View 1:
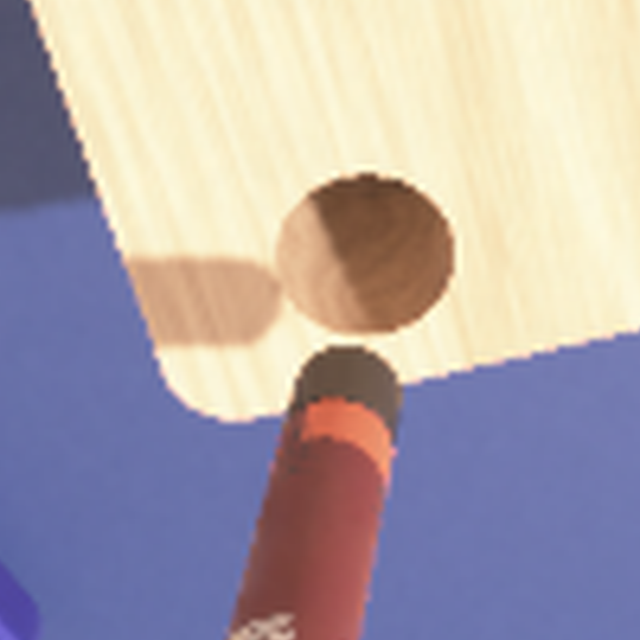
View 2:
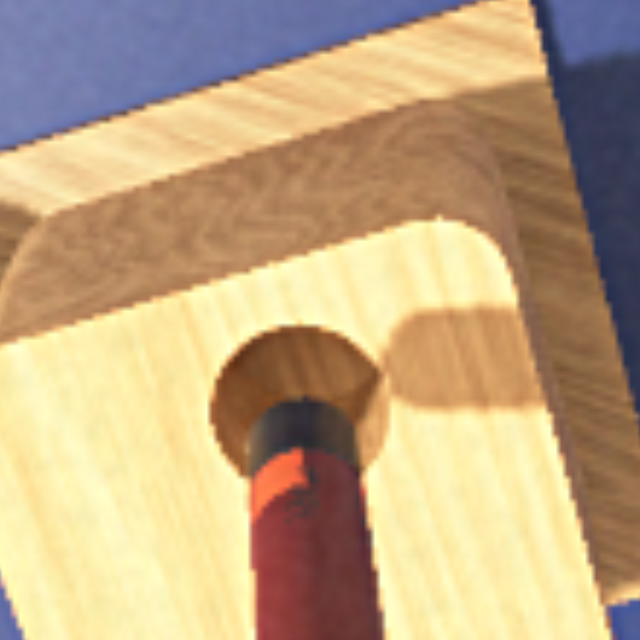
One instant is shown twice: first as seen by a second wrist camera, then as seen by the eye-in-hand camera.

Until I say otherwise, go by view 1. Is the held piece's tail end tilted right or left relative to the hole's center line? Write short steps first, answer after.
Leading end at (348, 390)
30 mm back along its center line: (315, 540)
If it were straight, that would be at (339, 565)
The difference has a component of 25.4 px left
At about 11.16 px/mm, that's 25.4 / 11.16 = 2.3 mm
Its tail end leans asin(2.3 / 30) = 4° that way, so its leading end points right
Final answer: Left
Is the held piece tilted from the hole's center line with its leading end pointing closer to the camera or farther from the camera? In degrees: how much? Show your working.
Leading end at (348, 390)
30 mm back along its center line: (315, 540)
If it were straight, that would be at (339, 565)
The difference has a component of 22.1 px closer to the camera
At about 9.19 px/mm, that's 22.1 / 9.19 = 2.4 mm
Its tail end leans asin(2.4 / 30) = 5° that way, so its leading end points farther from the camera
Final answer: Farther, 5 deg
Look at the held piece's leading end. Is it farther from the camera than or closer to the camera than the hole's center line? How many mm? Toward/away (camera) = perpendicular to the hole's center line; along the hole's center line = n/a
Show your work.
View 1: leading end at (348, 390), hole at (364, 257)
View 2: leading end at (302, 446), hole at (300, 412)
Let g be the gap along the axis, d the offset away from view 1's camera, and s the offset to the right in view 1
s ≈ -0.9 mm
In view 1 it looks 12.9 mm out along the axis: 0.47 g + 0.88 d = 12.9
In view 2 it looks 3.1 mm out along the axis: 0.32 g - 0.94 d + 0.11 s = 3.1
Solving: g = 20.7 mm, d = 3.6 mm
Final answer: Farther, 3.6 mm
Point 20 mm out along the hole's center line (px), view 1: (360, 355)
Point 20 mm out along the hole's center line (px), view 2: (292, 479)
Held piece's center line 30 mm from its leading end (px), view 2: (315, 589)
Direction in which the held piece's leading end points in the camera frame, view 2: [-0.04, -0.55, 0.83]
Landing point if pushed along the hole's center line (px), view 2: (309, 379)
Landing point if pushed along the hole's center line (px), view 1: (354, 288)
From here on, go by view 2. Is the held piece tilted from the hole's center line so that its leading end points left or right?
Left
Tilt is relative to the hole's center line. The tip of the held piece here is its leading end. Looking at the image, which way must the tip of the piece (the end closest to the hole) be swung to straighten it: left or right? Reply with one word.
right
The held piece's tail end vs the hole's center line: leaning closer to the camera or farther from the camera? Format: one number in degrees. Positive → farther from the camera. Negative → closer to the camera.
4
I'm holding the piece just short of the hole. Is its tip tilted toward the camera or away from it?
Toward the camera.
